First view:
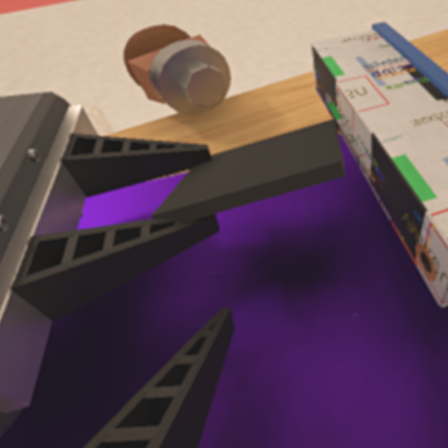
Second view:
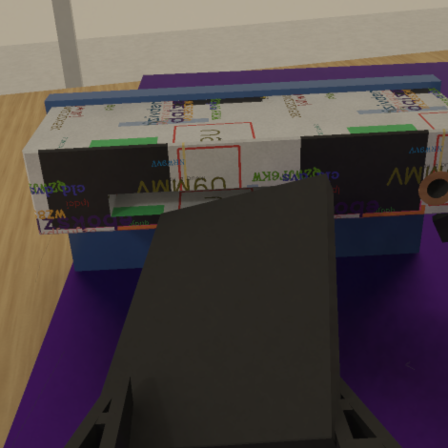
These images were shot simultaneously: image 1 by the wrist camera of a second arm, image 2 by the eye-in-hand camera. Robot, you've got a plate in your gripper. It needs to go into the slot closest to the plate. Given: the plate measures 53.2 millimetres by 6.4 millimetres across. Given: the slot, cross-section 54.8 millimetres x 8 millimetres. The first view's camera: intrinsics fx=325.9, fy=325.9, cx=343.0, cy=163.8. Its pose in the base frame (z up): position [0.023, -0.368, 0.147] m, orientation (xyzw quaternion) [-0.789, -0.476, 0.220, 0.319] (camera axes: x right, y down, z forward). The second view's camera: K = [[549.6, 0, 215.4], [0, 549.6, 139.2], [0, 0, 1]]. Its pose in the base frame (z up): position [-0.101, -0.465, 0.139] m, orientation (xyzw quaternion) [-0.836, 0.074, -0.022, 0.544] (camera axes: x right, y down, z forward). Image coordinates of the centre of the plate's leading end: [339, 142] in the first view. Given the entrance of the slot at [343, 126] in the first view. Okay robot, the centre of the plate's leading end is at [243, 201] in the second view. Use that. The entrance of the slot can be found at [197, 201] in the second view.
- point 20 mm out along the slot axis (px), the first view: [302, 136]
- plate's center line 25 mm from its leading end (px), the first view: [284, 158]
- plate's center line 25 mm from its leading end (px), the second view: [232, 265]
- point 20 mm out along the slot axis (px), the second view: [197, 237]
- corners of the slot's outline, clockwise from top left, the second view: [107, 194], [285, 185], [284, 207], [110, 216]
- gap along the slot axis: 6.9 mm
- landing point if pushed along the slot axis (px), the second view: [241, 190]
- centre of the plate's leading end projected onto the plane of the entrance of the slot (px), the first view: [354, 138]
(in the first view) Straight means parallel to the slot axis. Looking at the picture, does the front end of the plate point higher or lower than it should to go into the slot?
higher
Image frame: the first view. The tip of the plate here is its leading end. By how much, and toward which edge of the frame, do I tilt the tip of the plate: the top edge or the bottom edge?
2° toward the bottom edge
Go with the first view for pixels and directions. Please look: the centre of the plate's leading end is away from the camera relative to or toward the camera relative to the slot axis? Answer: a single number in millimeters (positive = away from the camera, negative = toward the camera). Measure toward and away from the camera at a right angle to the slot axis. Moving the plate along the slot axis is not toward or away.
-12.5
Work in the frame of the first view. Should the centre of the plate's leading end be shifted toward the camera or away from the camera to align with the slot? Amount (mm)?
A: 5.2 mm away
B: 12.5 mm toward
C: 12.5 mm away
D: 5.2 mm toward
C
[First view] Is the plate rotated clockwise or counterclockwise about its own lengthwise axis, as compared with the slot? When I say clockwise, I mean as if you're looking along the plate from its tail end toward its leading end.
counterclockwise
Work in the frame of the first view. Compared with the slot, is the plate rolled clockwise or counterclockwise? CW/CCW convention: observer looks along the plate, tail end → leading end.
counterclockwise
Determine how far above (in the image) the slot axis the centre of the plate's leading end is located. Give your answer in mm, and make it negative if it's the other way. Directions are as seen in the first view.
-6.7
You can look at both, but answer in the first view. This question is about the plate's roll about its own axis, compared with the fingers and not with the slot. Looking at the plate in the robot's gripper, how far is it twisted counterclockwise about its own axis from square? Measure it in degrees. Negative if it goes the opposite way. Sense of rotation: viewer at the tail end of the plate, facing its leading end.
22
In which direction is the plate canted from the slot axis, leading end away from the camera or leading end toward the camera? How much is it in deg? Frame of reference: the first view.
15 deg toward
